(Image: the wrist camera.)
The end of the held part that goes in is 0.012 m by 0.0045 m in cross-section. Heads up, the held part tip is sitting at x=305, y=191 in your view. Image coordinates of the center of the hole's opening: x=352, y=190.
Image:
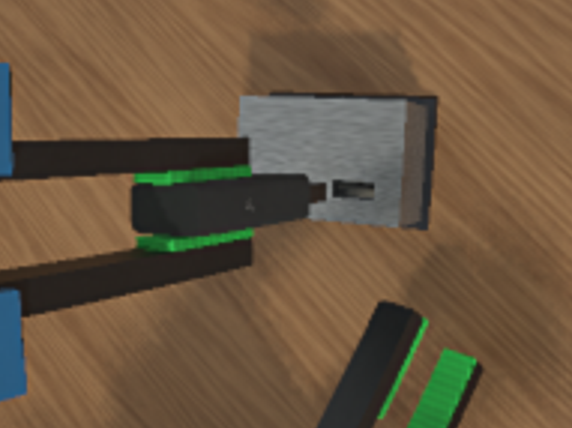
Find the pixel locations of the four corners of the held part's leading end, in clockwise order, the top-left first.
x=284, y=182, x=326, y=182, x=326, y=201, x=284, y=200
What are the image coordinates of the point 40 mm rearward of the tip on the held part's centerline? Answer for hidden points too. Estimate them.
x=194, y=205
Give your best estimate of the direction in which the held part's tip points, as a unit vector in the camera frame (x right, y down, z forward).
[0.61, -0.01, 0.80]
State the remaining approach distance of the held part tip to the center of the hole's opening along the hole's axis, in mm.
Can't tell exactly at this size: probably 23 to 45 mm. A closer look would settle it.
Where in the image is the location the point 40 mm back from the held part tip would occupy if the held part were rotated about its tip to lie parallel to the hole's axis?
x=222, y=198
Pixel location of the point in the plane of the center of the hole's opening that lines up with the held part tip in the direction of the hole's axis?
x=352, y=187
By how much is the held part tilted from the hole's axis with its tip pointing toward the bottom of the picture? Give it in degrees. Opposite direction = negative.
-1
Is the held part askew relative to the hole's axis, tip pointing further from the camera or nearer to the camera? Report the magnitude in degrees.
nearer, 10°
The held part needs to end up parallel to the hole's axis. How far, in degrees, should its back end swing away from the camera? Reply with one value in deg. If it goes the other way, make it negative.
-10
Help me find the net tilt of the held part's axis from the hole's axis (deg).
10°
